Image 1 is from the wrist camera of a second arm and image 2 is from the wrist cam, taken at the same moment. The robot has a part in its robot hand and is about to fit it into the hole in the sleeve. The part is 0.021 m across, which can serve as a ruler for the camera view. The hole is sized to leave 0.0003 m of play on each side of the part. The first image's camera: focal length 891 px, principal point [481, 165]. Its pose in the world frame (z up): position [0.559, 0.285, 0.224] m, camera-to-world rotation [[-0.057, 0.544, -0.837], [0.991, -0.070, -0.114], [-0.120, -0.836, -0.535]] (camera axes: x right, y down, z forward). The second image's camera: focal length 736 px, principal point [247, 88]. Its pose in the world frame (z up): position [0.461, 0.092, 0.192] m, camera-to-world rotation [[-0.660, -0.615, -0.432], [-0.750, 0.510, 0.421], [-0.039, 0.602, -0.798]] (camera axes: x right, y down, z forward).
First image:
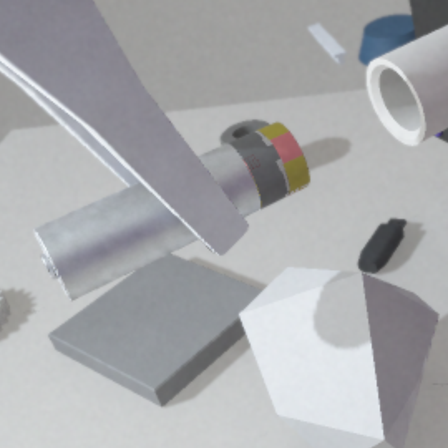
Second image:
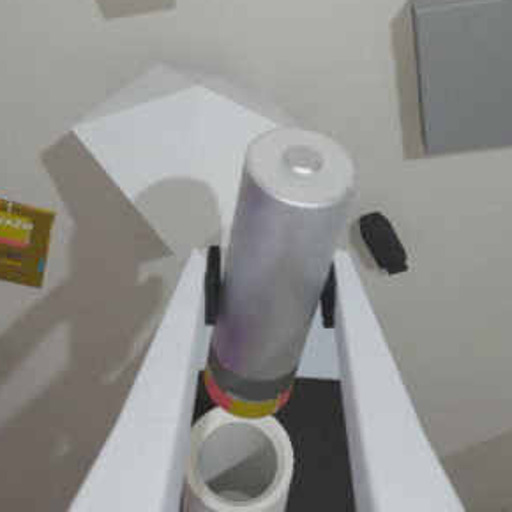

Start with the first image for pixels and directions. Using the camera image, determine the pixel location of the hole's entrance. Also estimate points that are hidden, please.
[395, 102]
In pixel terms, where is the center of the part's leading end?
[292, 154]
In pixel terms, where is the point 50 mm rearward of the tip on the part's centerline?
[126, 230]
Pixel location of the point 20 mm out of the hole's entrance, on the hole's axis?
[342, 129]
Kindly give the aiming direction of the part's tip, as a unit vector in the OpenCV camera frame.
[0.79, -0.41, 0.45]
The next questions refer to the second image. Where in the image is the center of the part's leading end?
[247, 377]
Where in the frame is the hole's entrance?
[238, 456]
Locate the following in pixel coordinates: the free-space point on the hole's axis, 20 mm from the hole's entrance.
[242, 417]
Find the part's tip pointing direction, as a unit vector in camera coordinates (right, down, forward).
[-0.14, 0.79, 0.59]
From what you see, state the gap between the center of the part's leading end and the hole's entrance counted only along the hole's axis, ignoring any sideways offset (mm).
38 mm
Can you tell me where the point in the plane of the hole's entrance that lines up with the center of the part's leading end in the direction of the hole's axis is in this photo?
[239, 456]
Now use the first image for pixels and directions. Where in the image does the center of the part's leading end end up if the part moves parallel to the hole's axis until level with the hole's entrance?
[394, 102]
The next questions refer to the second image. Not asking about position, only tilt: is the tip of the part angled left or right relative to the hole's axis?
Left
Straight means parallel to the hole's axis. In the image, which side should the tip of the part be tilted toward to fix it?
Right
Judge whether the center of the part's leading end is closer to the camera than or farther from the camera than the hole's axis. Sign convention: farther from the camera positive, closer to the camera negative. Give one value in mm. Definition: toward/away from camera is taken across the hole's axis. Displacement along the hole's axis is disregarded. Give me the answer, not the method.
0
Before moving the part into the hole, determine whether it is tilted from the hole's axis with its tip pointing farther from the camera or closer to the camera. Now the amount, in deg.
Closer, 1°
